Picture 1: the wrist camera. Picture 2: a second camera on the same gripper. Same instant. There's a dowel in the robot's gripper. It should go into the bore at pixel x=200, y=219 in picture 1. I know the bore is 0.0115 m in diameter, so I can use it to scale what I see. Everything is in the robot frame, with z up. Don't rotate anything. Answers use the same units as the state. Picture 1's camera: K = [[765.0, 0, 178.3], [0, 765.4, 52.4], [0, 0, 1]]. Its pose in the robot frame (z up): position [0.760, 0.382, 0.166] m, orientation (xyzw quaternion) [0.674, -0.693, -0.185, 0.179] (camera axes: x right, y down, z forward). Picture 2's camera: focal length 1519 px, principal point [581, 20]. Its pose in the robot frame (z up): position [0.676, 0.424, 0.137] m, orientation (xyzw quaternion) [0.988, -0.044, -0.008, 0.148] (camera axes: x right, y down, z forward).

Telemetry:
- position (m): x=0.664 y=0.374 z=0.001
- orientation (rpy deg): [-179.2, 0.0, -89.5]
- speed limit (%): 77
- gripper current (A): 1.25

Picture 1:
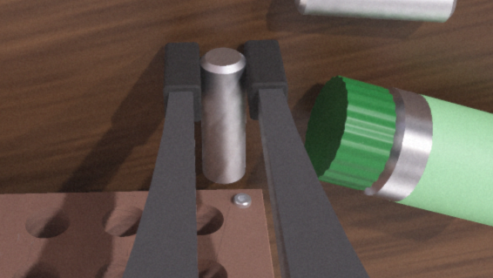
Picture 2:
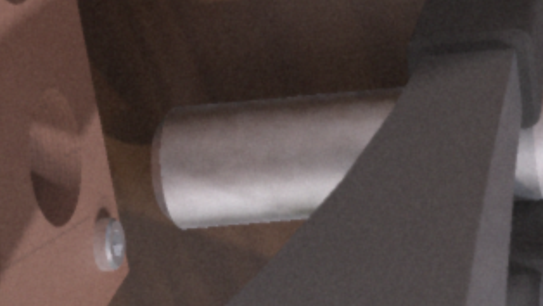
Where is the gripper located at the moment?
x=0.664 y=0.374 z=0.001

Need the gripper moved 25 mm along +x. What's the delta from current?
x=0.025 y=0.000 z=0.000
